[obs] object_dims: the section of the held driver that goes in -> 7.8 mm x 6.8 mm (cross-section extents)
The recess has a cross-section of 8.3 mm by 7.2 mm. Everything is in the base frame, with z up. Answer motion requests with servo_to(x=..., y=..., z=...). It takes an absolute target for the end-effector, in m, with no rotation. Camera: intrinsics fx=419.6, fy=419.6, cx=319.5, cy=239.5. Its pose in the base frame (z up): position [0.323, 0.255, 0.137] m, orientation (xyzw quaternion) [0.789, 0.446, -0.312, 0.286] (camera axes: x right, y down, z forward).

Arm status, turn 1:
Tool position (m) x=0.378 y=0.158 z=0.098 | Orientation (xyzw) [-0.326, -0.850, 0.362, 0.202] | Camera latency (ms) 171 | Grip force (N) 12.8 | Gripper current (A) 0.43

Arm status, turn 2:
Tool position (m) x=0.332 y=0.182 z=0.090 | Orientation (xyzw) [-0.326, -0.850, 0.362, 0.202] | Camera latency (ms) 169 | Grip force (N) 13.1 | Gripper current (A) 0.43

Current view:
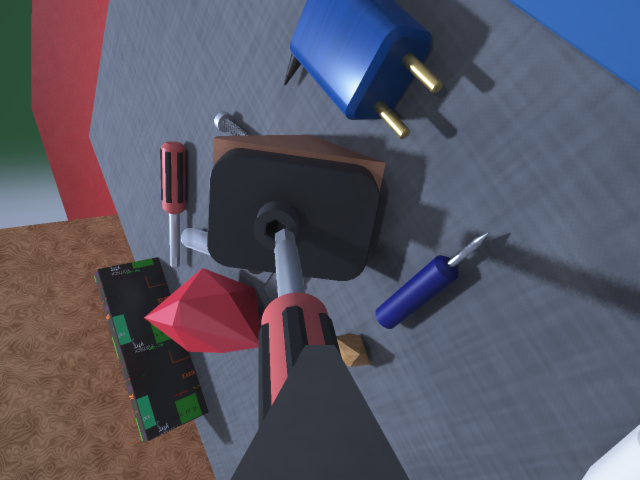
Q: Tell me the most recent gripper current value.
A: 0.43 A
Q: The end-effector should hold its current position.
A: servo_to(x=0.332, y=0.182, z=0.090)
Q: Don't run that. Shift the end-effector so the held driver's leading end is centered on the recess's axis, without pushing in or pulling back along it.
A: servo_to(x=0.330, y=0.180, z=0.093)
